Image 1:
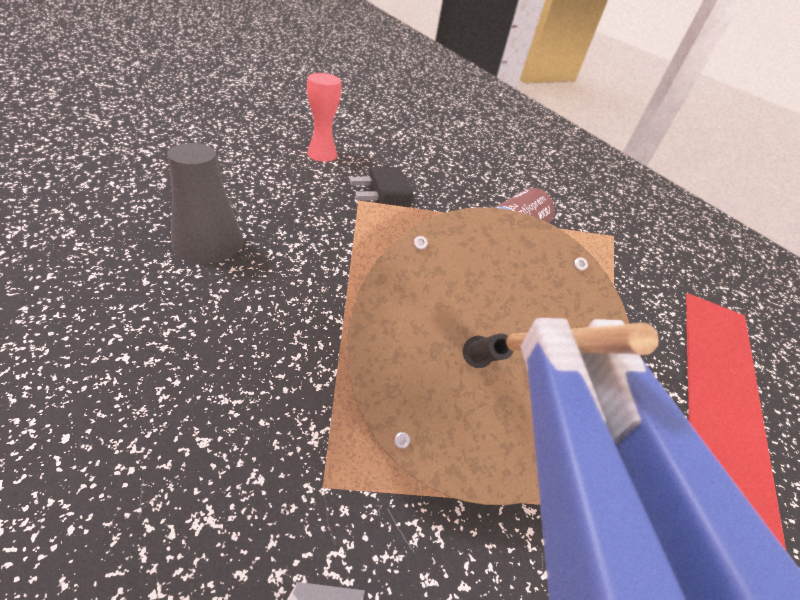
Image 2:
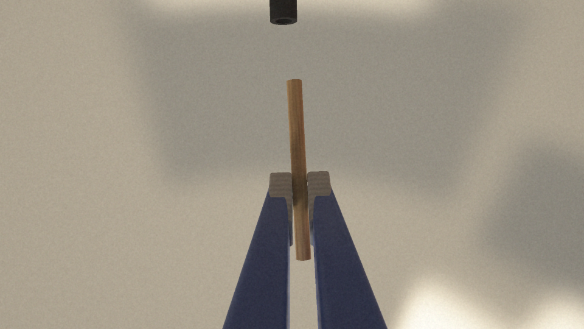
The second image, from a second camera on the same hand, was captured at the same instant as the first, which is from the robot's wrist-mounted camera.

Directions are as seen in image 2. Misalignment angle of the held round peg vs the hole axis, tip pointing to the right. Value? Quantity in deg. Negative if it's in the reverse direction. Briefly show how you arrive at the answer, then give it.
Tip at [294, 80]
50 mm back along its center line: [301, 226]
If it were straight, that would be at [298, 224]
The difference has a component of 3.2 px to the right
At about 2.87 px/mm, that's 3.2 / 2.87 = 1.1 mm
Its tail end leans asin(1.1 / 50) = 1° that way, so its tip points to the left
Answer: -1

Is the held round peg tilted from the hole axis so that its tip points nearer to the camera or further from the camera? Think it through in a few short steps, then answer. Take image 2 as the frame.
Tip at [294, 80]
50 mm back along its center line: [301, 226]
If it were straight, that would be at [298, 224]
The difference has a component of 2.8 px nearer to the camera
At about 0.7 px/mm, that's 2.8 / 0.7 = 4.0 mm
Its tail end leans asin(4.0 / 50) = 5° that way, so its tip points further from the camera
Answer: Further

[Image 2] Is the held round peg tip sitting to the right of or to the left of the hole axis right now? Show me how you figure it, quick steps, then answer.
Tip at [294, 80], hole at [283, 21]
Gap along the axis ≈ 20.0 mm
Pushed straight in, it lands at [292, 20]
Its miss has a component of 8.6 px to the right
Scale that way ≈ 2.95 px/mm
Offset = 8.6 / 2.95 = 2.9 mm
Answer: Right
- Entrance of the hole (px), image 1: [501, 346]
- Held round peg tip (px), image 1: [514, 342]
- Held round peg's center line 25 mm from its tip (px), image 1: [550, 341]
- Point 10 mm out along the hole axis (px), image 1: [512, 344]
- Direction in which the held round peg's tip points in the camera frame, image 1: [-0.09, 0.11, 0.99]
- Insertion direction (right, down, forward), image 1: [-0.11, 0.18, 0.98]
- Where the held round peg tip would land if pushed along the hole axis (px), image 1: [493, 347]
